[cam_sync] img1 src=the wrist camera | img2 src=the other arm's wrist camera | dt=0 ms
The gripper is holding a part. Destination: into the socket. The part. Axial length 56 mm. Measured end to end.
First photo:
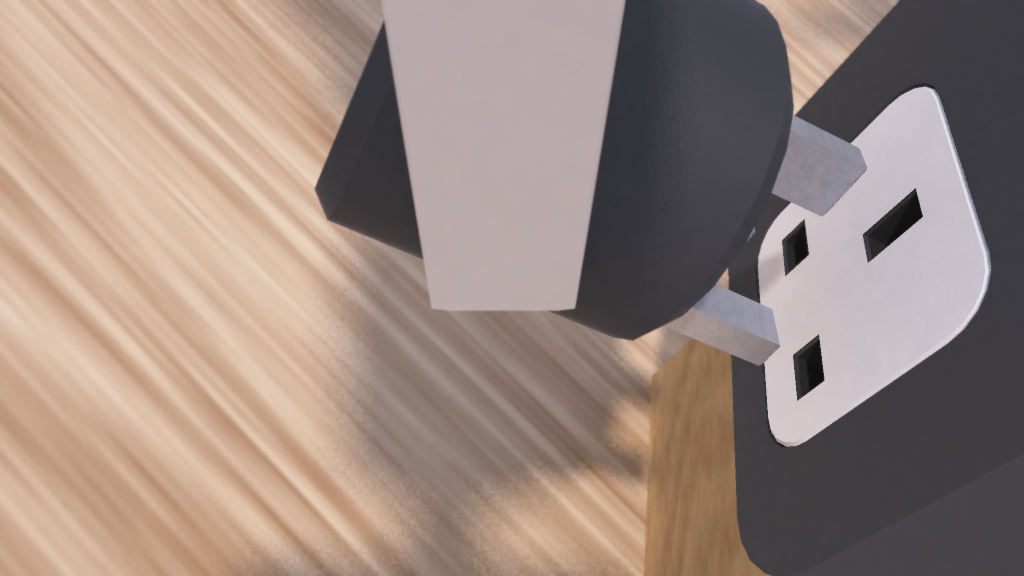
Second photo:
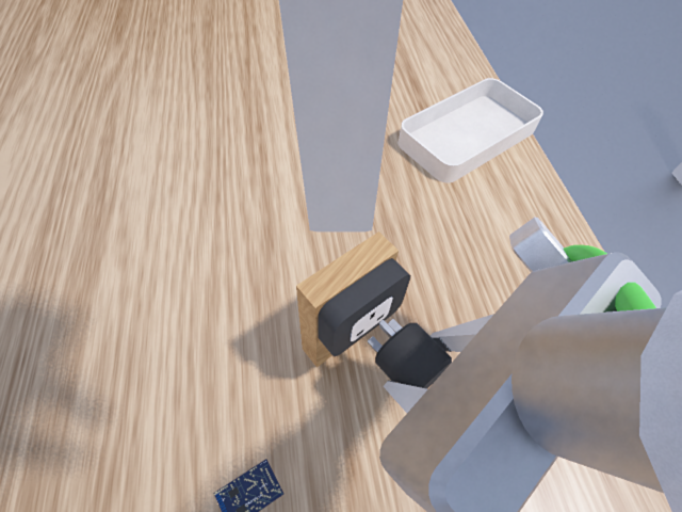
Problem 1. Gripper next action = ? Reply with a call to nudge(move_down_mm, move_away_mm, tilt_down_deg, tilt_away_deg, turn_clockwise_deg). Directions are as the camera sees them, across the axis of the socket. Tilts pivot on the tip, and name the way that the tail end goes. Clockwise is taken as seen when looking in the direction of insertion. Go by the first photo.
nudge(1.3, 2.2, -1, 1, 7)
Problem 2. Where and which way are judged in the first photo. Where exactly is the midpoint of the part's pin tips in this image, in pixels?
(803, 228)
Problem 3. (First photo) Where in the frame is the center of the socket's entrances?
(849, 262)
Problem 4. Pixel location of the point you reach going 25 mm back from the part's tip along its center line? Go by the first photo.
(628, 146)
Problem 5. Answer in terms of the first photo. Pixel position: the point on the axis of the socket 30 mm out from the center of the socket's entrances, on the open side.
(648, 166)
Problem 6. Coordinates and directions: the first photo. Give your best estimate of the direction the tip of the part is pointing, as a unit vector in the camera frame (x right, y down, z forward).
[0.90, 0.37, 0.23]
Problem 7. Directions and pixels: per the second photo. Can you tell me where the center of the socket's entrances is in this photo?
(371, 320)
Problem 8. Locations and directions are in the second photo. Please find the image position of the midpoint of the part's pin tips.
(380, 326)
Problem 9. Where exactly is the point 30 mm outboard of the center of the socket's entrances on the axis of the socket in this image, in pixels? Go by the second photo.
(397, 348)
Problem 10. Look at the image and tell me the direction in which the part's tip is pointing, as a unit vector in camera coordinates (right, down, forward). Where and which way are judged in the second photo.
[-0.64, -0.65, 0.41]
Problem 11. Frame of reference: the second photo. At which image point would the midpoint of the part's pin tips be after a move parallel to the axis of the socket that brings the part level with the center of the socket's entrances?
(372, 317)
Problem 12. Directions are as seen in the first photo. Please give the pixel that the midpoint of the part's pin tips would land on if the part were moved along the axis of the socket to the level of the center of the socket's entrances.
(863, 257)
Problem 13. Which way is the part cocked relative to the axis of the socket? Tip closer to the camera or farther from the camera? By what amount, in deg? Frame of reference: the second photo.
0.3 degrees closer
